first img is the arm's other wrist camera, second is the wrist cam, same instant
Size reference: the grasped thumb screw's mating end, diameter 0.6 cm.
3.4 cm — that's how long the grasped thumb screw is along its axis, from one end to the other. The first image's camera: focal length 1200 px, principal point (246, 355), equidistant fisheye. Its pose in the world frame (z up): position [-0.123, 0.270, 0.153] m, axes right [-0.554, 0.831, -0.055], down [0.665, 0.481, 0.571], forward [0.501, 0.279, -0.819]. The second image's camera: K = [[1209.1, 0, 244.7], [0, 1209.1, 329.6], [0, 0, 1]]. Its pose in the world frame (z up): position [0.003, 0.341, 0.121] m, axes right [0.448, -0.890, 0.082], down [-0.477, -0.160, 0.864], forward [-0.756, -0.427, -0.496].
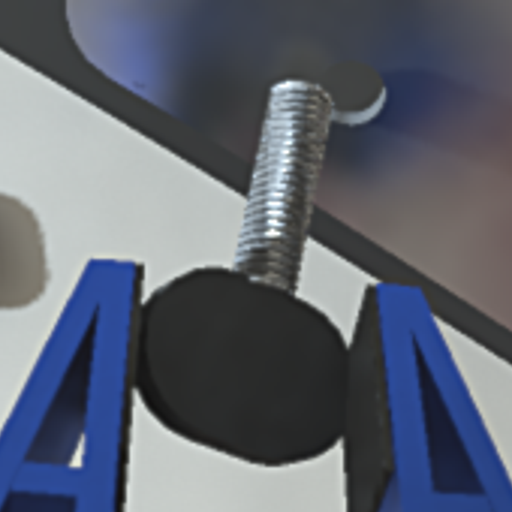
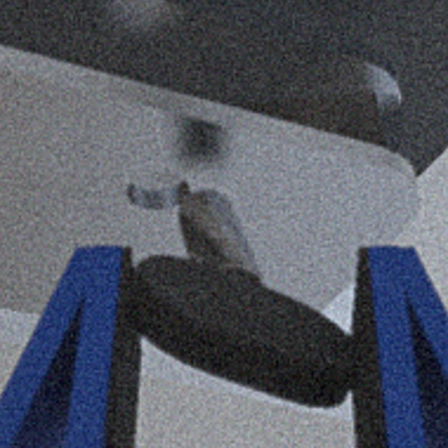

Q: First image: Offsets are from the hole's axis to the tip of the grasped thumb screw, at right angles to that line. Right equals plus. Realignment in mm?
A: 5 mm
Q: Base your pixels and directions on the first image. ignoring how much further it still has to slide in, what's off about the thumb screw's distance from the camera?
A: it's too close
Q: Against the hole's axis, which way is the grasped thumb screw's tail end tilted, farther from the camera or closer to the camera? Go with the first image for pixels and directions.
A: Farther
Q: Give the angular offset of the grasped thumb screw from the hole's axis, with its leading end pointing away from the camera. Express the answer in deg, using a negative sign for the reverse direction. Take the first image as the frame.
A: -33.3
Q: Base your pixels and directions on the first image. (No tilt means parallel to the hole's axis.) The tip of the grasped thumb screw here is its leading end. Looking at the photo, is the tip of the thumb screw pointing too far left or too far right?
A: It's pointing too far right.
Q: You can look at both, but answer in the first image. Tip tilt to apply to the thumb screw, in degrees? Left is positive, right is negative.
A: +9.6°
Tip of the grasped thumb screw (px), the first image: (301, 98)
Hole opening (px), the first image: (350, 92)
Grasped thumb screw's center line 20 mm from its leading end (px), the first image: (262, 290)
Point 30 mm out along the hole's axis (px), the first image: (358, 247)
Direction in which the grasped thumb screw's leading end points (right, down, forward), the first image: [0.19, -0.92, 0.35]
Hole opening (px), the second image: (158, 191)
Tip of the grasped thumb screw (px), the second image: (206, 214)
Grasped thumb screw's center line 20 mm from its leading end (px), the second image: (232, 293)
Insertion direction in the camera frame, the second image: [-0.08, -0.86, 0.50]
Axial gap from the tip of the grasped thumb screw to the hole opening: 3 mm
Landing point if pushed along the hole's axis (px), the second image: (203, 189)
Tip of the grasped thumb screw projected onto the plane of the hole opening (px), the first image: (302, 85)
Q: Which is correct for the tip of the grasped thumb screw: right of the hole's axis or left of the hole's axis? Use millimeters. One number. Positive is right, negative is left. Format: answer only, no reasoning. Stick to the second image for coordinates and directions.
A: +5
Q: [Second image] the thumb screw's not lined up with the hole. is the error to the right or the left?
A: to the right
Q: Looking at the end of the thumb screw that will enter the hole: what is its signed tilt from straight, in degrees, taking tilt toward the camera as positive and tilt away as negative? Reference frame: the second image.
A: -34.3°
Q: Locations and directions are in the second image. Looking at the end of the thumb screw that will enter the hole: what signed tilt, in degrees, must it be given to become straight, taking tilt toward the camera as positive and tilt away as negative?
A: 34.3°
